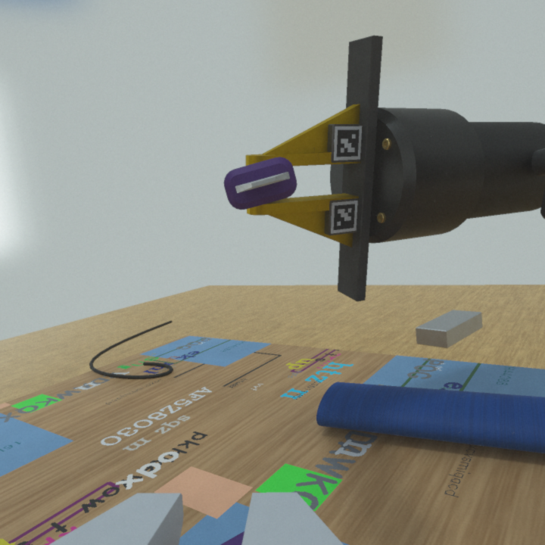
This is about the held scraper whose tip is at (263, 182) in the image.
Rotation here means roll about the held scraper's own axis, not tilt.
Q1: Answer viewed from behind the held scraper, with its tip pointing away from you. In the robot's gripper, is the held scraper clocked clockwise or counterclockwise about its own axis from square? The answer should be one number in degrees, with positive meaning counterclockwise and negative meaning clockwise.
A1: -15
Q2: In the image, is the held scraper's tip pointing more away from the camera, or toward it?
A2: Toward
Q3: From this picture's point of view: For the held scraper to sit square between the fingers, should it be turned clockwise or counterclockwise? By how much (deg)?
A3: 15 degrees clockwise
